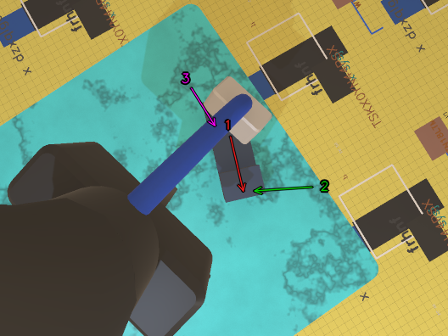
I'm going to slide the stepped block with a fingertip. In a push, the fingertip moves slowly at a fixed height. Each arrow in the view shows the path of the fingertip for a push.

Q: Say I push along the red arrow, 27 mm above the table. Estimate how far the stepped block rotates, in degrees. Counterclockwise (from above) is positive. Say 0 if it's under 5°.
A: 0
